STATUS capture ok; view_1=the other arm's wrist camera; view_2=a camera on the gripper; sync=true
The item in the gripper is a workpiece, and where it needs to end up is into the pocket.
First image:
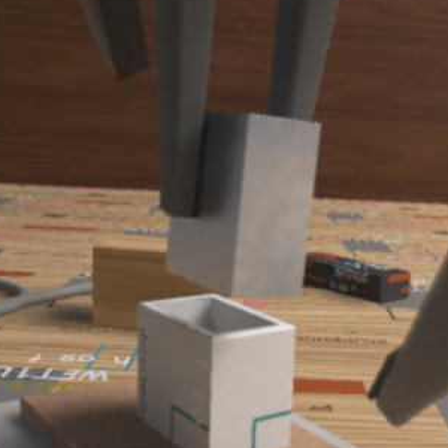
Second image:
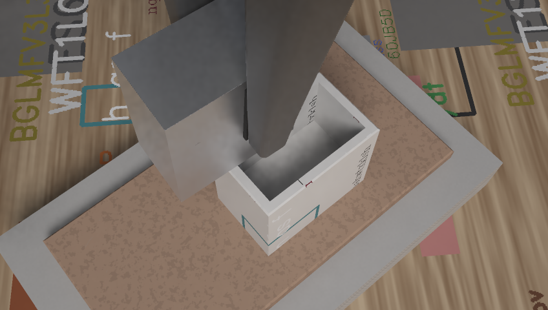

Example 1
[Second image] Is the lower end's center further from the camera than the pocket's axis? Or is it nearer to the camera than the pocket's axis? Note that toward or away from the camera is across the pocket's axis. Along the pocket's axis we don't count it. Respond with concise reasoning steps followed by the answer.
The second image: lower end at (217,136), pocket at (295,138)
The first image: lower end at (230,283), pocket at (213,313)
Let g be the gap along the axis, d the offset away from the second image's camera, and s the offset to the right in the second image
s ≈ -17.4 mm
In the second image it looks -0.9 mm out along the axis: 0.48 g + 0.87 d + 0.11 s = -0.9
In the first image it looks 6.4 mm out along the axis: 0.97 g + 0.03 d + 0.26 s = 6.4
Solving: g = 11.4 mm, d = -5.1 mm
Answer: Nearer
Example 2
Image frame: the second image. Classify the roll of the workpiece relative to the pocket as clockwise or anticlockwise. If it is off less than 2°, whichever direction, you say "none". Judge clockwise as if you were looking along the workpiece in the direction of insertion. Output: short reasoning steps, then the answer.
Across its lower end, its midline runs from (160,172) to (271,102)
Matched to the pocket, that would run from (162,175) to (269,100)
So it's rolled about 3° clockwise
Answer: Clockwise
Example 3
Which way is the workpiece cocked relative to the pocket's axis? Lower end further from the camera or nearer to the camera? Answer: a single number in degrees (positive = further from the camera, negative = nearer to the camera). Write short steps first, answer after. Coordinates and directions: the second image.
Lower end at (217,136)
30 mm back along its center line: (213,61)
If it were straight, that would be at (204,52)
The difference has a component of 8.9 px nearer to the camera
At about 4.83 px/mm, that's 8.9 / 4.83 = 1.8 mm
Its top leans asin(1.8 / 30) = 3° that way, so its lower end points further from the camera
Answer: 3
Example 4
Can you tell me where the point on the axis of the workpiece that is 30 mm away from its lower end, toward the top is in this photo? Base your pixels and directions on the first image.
(244,136)
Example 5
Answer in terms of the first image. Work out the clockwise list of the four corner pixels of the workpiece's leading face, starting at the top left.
(165,270), (229,270), (301,297), (231,298)
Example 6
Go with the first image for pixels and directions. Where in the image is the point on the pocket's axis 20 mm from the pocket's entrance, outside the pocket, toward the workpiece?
(216,228)
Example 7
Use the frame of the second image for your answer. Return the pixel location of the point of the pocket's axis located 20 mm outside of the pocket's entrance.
(299,92)
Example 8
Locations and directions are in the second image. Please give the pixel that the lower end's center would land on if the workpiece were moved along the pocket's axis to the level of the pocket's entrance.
(221,160)
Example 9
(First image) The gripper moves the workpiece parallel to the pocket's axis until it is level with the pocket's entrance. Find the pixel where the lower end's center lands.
(228,336)
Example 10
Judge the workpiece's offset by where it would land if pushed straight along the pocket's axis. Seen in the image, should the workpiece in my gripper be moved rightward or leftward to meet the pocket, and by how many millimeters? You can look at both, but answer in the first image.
Leftward, 3.4 mm
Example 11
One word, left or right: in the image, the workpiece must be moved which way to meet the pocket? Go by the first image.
left
